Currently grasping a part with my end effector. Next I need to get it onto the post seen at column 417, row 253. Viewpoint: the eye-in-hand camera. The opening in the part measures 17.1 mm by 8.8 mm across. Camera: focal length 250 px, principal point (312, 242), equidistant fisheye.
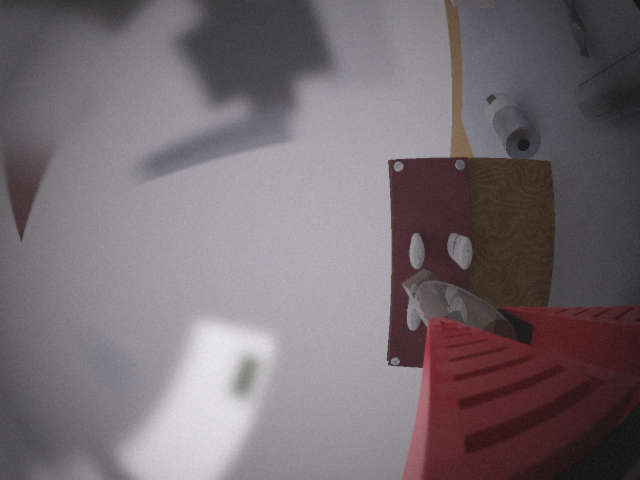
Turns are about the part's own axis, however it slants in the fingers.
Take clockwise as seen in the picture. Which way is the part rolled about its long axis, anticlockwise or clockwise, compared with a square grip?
Anticlockwise
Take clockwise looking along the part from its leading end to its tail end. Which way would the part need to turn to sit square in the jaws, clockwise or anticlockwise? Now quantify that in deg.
30.4 deg anticlockwise
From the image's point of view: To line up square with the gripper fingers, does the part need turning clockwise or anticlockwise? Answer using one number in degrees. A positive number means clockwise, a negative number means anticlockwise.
30.4
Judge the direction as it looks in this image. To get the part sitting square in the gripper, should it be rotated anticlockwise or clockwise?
Clockwise
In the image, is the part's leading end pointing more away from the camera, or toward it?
Away
